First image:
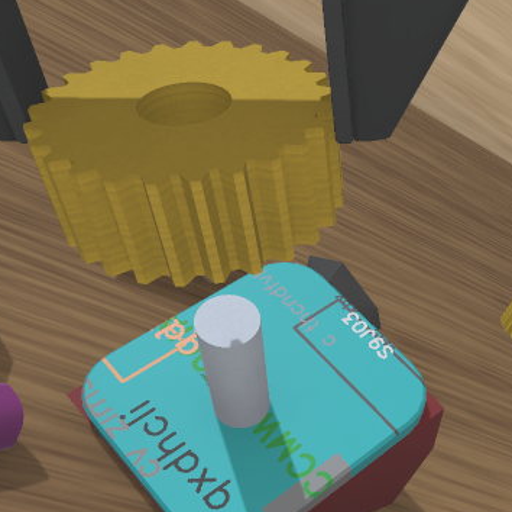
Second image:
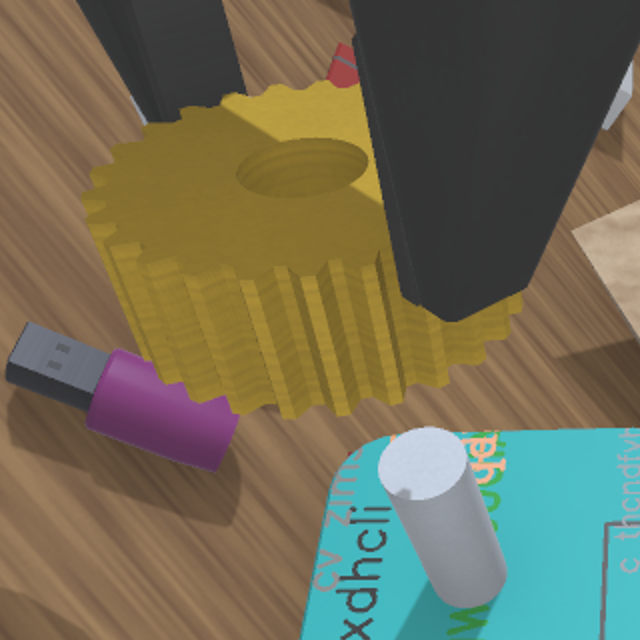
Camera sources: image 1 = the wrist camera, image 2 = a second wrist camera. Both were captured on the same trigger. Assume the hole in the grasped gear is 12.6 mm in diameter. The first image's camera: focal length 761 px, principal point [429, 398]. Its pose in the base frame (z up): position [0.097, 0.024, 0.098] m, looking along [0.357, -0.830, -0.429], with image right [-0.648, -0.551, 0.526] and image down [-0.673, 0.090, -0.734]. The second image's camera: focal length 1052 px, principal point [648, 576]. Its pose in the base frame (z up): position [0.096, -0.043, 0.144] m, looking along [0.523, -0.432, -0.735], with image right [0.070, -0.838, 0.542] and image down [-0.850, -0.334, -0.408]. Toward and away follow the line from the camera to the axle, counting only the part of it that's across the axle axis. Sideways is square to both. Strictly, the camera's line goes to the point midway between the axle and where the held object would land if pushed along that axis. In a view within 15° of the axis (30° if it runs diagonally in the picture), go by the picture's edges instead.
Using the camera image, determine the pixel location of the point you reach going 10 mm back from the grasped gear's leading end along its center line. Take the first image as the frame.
[192, 137]
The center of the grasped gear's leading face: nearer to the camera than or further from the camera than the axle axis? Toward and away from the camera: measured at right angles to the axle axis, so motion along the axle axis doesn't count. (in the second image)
Nearer
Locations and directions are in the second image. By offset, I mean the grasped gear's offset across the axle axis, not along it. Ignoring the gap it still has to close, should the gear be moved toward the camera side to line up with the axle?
No
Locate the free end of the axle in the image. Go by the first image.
[227, 320]
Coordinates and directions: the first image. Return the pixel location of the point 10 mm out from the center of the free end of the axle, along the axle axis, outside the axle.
[221, 286]
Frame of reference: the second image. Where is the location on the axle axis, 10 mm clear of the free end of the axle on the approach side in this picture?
[402, 416]
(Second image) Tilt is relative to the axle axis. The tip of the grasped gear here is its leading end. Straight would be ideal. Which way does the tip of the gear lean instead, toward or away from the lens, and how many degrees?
Toward the lens, 10°
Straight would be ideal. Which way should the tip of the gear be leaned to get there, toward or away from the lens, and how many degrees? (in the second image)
Away from the lens, 10°
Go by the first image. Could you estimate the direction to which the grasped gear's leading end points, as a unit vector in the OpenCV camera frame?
[-0.01, 0.68, 0.73]
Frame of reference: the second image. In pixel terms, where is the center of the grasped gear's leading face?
[335, 300]
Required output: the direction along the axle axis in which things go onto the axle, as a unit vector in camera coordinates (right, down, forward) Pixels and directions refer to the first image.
[-0.12, 0.51, 0.85]
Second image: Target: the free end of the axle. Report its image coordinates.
[422, 462]
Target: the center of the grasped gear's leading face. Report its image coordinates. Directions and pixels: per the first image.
[207, 200]
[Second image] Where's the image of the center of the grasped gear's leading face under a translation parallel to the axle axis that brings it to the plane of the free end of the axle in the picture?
[413, 474]
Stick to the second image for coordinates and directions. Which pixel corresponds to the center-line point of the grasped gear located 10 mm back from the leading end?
[314, 213]
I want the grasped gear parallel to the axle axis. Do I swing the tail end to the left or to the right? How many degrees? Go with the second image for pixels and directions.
9° left
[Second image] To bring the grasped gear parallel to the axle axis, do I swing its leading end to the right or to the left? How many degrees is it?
9° right
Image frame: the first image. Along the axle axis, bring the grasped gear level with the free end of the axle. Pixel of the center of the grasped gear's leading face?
[229, 329]
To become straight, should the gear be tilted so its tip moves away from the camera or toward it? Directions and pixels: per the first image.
It should be tilted so its tip moves away from the camera.
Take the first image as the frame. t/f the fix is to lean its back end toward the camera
true
